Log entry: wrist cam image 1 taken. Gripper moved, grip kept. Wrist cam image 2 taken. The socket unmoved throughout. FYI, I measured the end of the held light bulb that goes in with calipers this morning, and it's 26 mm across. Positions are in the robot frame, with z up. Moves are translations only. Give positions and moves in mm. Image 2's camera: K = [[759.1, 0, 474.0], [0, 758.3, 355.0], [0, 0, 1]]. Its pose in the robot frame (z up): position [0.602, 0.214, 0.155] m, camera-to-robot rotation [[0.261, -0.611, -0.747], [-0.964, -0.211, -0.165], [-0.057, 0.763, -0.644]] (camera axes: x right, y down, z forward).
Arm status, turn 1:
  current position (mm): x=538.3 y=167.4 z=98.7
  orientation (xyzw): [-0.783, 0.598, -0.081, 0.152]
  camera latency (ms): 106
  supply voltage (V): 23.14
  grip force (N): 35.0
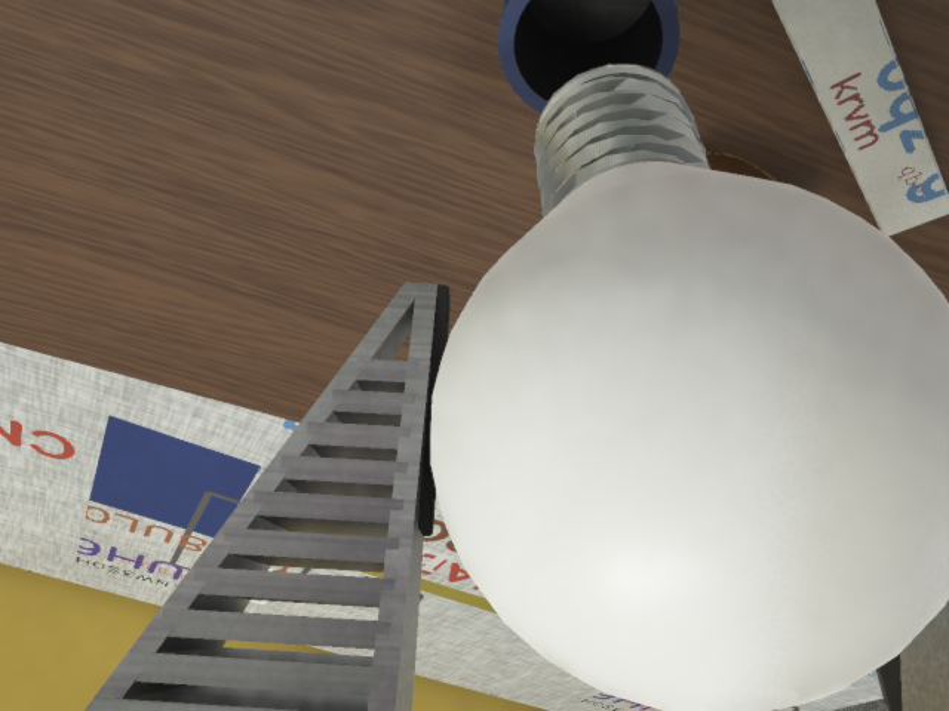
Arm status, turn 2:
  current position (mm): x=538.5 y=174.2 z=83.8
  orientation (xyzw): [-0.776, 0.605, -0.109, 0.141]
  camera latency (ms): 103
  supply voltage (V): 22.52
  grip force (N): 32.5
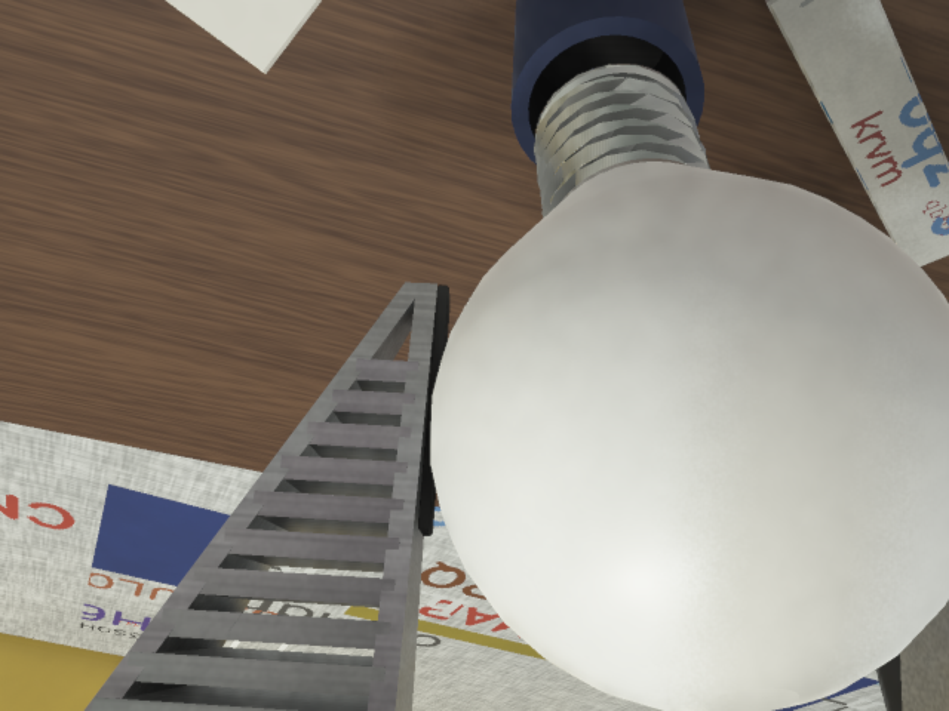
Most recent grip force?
32.5 N

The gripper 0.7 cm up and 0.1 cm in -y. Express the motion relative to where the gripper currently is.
x=0.0 y=-1.0 z=7.0

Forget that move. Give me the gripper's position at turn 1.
x=538.3 y=167.4 z=98.7

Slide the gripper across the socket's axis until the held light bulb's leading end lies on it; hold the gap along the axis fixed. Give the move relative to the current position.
x=0.0 y=0.3 z=0.0
